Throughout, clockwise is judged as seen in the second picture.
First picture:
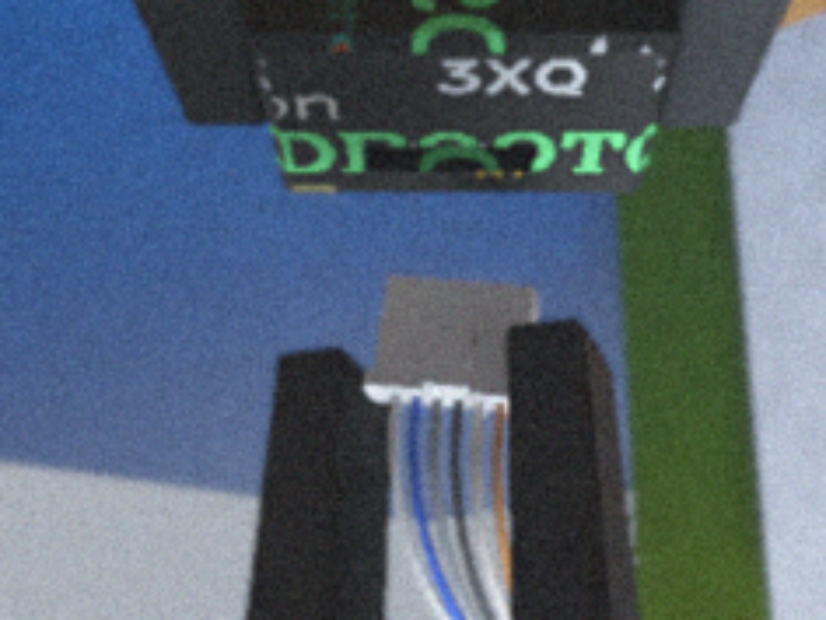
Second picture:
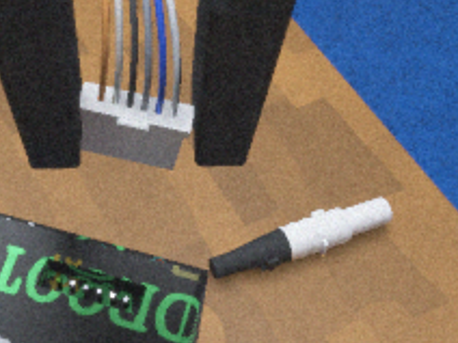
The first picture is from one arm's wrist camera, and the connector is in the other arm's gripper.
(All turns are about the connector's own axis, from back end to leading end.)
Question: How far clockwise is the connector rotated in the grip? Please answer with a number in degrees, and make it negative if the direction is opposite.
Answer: 11
